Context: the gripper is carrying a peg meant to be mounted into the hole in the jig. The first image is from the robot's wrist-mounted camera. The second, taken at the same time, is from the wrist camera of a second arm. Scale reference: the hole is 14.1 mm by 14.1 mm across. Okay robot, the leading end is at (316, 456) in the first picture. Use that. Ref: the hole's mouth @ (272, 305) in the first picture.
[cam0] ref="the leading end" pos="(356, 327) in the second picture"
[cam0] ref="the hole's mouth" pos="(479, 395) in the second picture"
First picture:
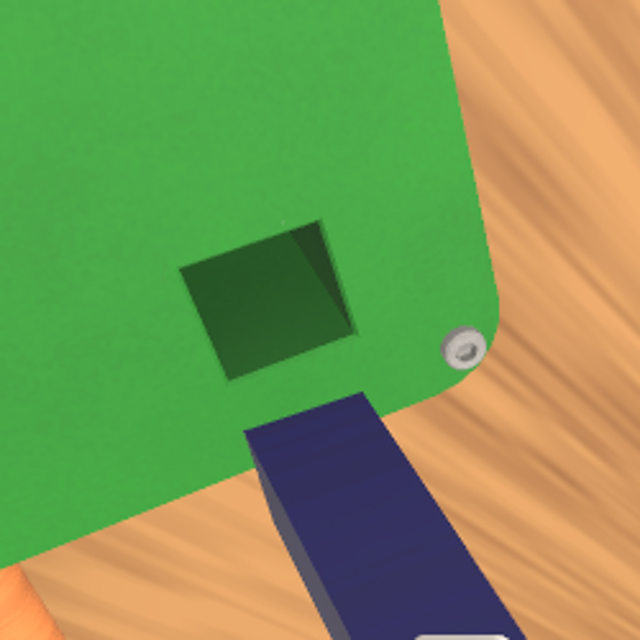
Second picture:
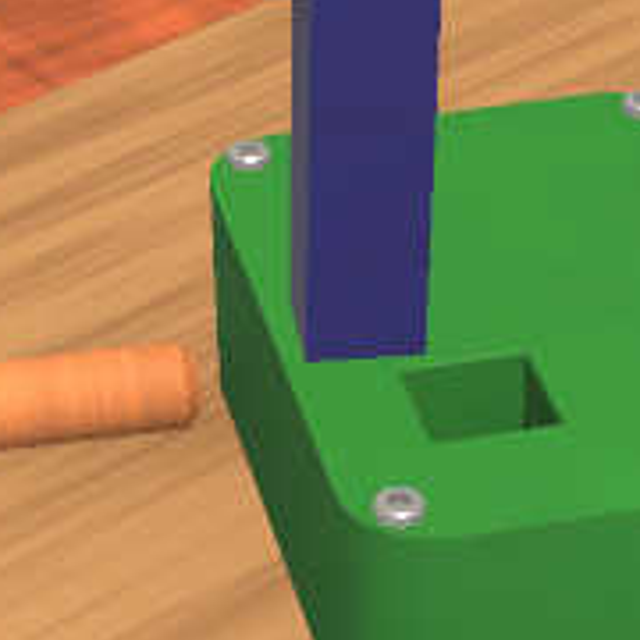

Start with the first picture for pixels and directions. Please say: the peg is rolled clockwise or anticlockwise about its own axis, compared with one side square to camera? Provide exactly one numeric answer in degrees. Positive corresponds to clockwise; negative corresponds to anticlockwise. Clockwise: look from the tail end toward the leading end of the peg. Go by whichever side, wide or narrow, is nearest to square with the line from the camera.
11

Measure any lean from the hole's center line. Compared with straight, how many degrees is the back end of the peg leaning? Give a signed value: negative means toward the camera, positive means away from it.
-2°

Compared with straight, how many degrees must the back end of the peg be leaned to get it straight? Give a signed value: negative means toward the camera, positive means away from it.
+2°

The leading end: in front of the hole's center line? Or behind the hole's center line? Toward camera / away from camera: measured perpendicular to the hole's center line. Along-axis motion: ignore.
Behind

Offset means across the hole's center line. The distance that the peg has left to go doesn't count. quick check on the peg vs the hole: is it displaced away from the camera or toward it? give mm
away from the camera, 12.5 mm

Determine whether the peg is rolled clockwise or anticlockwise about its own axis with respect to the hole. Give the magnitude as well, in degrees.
Clockwise, 5 deg

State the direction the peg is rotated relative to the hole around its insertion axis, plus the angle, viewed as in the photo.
clockwise, 5°

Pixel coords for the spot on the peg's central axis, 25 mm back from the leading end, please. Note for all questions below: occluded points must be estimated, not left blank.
(403, 607)

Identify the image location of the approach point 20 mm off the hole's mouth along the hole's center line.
(335, 415)

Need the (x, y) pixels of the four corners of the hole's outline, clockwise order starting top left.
(179, 271), (319, 222), (355, 335), (229, 383)

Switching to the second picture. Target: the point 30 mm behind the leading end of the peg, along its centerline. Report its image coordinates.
(363, 69)

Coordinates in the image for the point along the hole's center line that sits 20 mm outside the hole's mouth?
(482, 231)

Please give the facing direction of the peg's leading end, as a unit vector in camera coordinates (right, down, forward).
[-0.02, 0.79, 0.62]

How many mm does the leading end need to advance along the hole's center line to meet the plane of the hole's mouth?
9.2 mm

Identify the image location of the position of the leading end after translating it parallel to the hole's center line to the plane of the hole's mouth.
(357, 401)

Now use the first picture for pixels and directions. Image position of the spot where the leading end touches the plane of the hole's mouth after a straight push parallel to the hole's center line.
(290, 407)
